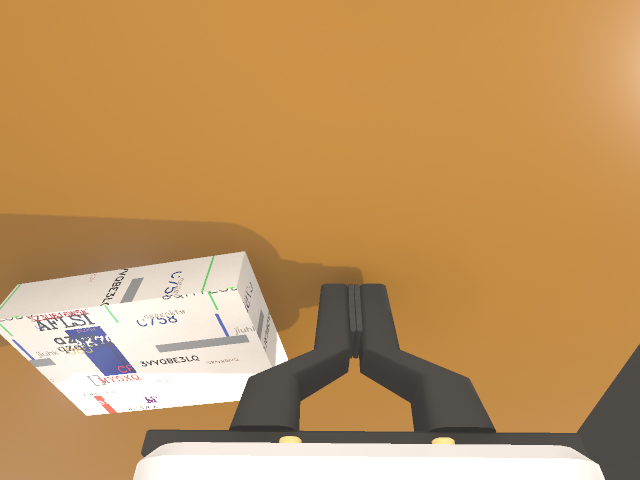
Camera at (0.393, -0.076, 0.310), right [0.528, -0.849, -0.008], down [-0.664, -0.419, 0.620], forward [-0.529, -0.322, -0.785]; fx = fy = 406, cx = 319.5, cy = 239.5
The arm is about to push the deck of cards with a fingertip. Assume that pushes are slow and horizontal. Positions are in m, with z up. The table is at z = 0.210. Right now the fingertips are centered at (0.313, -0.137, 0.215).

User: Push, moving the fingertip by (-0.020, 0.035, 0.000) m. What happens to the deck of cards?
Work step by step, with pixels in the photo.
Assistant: The push goes from (352, 299) to (232, 294).
In the photo, it goes mostly left.
The center of mass is at (157, 342). Projected to the push's height, it's at (159, 335).
The push's line passes above the center of mass.
Pushing left, above the center of mass, turns it counterclockwise.
Answer: It slides, and turns counterclockwise by about 10° (seen from above).

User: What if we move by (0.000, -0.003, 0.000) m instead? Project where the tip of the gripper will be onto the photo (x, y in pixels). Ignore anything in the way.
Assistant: (358, 302)

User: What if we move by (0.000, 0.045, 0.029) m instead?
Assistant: (207, 318)
